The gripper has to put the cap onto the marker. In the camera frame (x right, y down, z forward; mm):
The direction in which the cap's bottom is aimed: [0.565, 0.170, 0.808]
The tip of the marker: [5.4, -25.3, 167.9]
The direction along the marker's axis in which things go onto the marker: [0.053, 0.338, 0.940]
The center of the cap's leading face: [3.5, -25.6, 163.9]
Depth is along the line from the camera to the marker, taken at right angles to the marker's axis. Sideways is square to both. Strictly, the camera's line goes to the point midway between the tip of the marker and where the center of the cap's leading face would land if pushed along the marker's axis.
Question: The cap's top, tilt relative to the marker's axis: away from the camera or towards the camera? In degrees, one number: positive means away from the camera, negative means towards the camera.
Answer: -6

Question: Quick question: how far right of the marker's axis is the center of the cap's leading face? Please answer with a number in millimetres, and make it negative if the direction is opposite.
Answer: -1.7

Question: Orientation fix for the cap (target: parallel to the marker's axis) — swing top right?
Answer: yes
